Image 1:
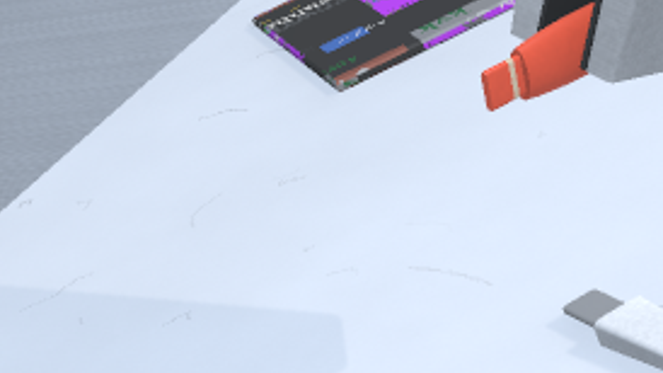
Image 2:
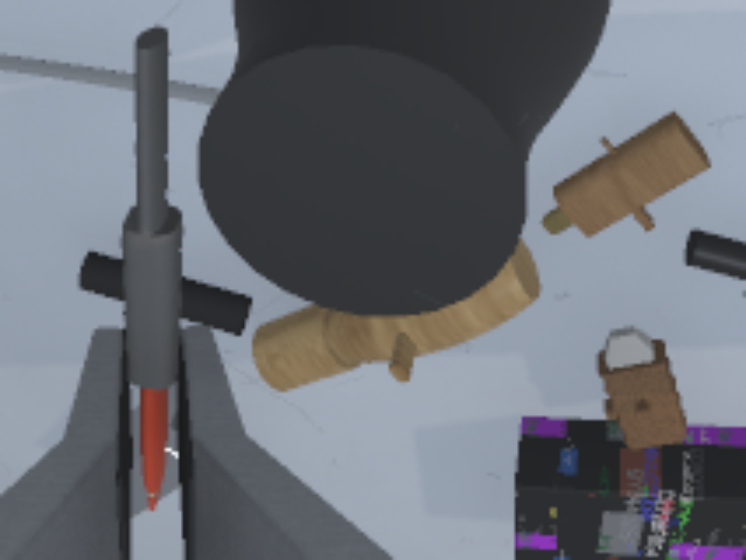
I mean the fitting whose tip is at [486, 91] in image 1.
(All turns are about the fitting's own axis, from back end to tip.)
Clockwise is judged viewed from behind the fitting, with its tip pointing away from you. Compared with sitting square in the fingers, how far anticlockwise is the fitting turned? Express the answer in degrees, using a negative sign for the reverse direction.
-15.2

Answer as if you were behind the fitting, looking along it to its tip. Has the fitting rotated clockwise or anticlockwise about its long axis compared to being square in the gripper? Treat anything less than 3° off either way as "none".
Clockwise

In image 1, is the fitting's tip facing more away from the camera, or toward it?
Toward

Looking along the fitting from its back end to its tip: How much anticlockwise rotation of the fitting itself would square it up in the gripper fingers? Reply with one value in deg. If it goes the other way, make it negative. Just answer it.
15.2
